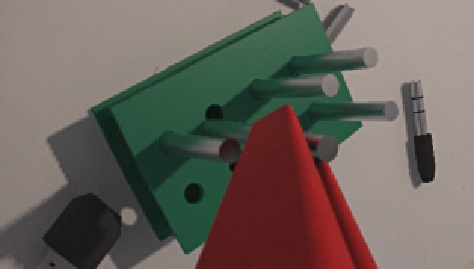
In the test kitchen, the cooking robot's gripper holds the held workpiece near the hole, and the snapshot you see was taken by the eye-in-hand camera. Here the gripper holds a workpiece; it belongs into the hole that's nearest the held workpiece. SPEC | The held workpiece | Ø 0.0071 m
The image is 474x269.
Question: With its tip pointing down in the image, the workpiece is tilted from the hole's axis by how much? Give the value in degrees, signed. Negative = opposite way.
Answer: -3.0

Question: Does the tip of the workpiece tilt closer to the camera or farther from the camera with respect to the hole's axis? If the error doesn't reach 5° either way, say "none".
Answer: none

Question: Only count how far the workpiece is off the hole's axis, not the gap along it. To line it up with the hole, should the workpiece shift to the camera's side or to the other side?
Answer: the other side

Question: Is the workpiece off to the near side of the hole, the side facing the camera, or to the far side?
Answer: near
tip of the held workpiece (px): (212, 128)
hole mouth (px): (215, 115)
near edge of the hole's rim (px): (205, 114)
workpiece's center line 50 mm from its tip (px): (295, 143)
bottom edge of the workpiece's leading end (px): (211, 138)
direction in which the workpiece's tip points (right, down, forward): [-0.57, 0.07, 0.82]
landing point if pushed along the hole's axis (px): (209, 128)
